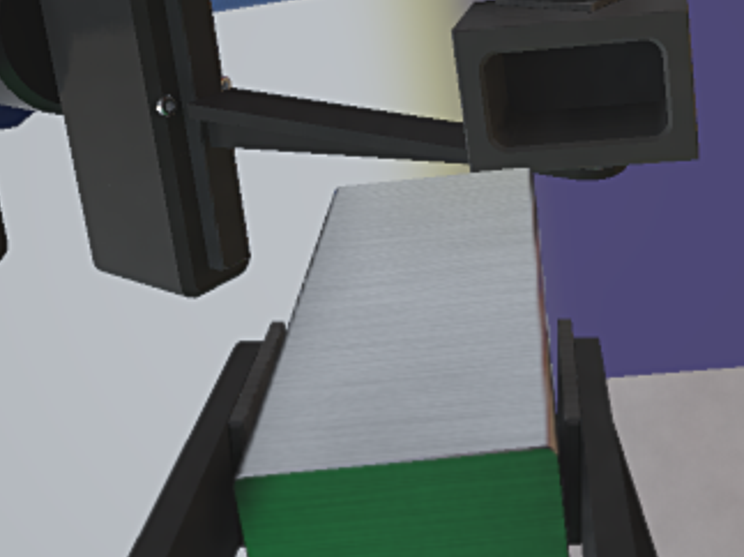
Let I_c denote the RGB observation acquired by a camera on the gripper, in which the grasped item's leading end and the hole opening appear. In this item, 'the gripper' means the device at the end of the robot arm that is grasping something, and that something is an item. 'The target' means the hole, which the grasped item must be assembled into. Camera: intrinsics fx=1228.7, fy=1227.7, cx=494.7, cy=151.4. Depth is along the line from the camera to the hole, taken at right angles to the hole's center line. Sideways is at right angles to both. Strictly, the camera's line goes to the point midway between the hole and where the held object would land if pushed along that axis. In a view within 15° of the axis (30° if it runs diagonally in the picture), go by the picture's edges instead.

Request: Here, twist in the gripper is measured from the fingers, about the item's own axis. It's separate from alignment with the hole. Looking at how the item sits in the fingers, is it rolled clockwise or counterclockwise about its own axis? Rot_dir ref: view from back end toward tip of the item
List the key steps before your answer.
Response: Across its tip, its midline runs from [339, 232] to [537, 212]
Square in the fingers, that would run from [339, 224] to [538, 221]
So it's rolled about 5° counterclockwise
=> Counterclockwise
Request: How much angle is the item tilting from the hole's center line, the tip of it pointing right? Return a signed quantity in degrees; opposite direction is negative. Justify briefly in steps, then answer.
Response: Tip at [438, 222]
50 mm back along its center line: [418, 397]
If it were straight, that would be at [355, 390]
The difference has a component of 61.6 px right
At about 9.25 px/mm, that's 61.6 / 9.25 = 6.7 mm
Its back end leans asin(6.7 / 50) = 8° that way, so its tip points left
=> -8
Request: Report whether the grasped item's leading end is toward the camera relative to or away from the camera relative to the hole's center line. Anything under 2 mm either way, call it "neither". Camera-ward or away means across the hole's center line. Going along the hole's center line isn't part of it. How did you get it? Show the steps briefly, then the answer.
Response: Tip at [438, 222], hole at [575, 96]
Gap along the axis ≈ 52.8 mm
Pushed straight in, it lands at [489, 119]
Its miss has a component of 53.4 px away from the camera
Scale that way ≈ 5.15 px/mm
Offset = 53.4 / 5.15 = 10.4 mm
=> Away
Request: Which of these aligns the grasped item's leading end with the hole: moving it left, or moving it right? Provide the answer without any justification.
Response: Right
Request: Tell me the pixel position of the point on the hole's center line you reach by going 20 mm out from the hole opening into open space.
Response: [566, 127]
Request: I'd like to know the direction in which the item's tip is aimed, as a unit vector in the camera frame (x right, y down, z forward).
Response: [0.00, -0.32, 0.95]
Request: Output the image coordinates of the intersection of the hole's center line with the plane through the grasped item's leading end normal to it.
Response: [547, 194]
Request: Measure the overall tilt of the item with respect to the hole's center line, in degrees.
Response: 8
